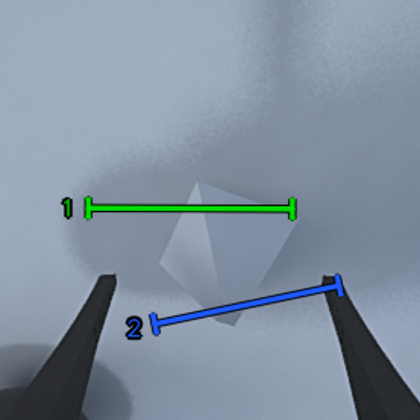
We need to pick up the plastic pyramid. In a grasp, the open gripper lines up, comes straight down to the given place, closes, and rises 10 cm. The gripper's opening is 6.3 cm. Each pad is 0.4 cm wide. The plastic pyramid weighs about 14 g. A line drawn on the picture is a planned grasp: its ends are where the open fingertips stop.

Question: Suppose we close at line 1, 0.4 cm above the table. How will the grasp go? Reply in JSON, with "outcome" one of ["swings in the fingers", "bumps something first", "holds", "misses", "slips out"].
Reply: {"outcome": "slips out"}
